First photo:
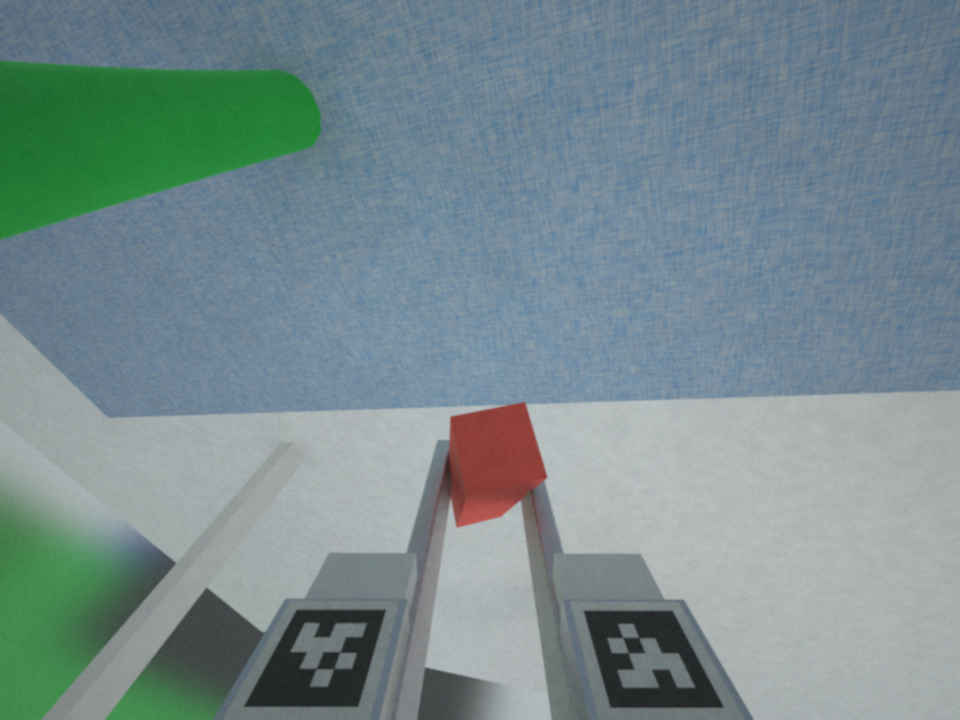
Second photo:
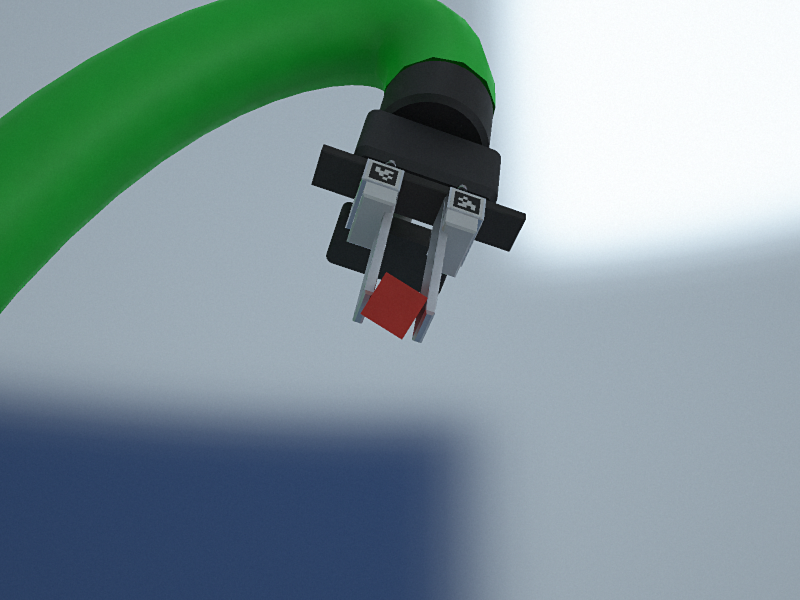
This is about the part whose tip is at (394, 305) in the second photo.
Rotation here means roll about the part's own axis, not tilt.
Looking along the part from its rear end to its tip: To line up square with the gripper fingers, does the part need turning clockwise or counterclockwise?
Clockwise
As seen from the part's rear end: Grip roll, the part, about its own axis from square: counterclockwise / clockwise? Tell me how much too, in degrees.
Counterclockwise, 14 degrees
